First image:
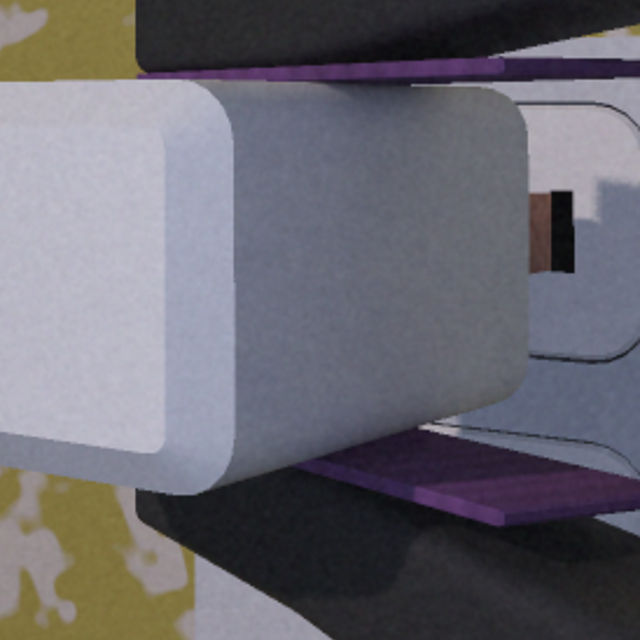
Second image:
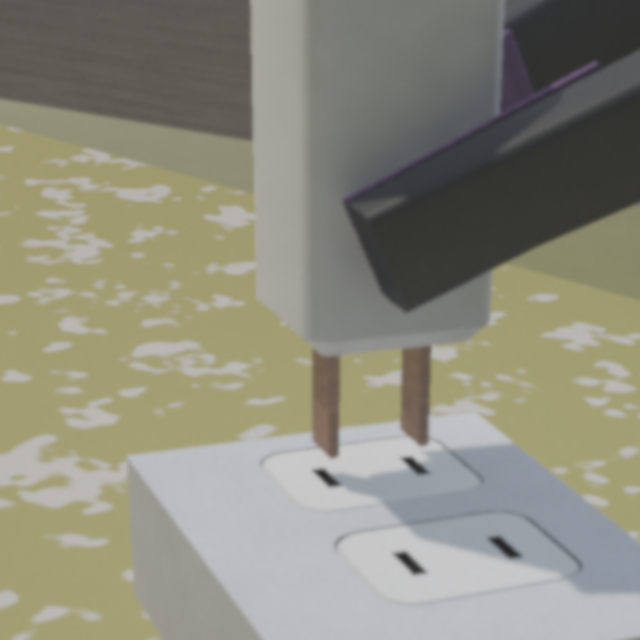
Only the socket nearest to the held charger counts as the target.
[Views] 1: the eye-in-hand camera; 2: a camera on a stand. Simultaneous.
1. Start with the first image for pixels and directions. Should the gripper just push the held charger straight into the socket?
Yes. It's lined up and straight, so guide it straight in.
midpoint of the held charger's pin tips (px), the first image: (467, 227)
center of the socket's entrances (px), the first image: (487, 228)
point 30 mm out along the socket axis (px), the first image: (316, 247)
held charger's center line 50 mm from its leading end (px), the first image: (131, 267)
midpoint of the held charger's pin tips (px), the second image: (370, 445)
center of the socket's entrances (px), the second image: (371, 471)
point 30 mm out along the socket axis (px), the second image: (374, 251)
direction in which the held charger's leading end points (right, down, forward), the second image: [-0.06, 0.89, 0.45]
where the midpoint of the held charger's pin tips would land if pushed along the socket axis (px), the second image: (370, 471)
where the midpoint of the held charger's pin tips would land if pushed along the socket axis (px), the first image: (486, 225)
